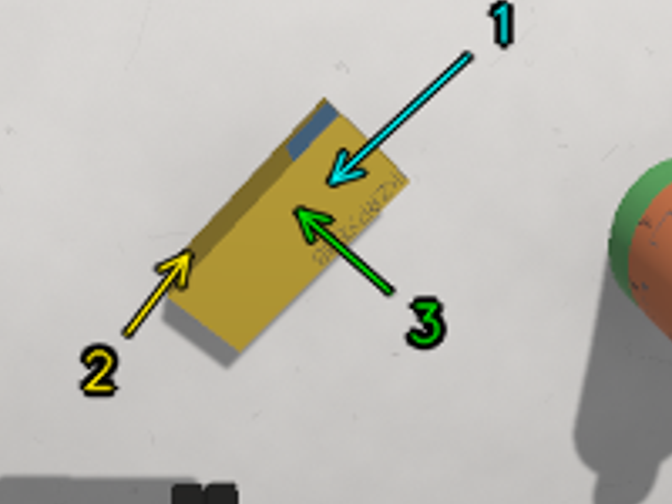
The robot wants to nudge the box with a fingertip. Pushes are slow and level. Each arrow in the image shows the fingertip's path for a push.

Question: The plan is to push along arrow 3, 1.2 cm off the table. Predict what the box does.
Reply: It slides, and turns counterclockwise by about 30° (seen from above).
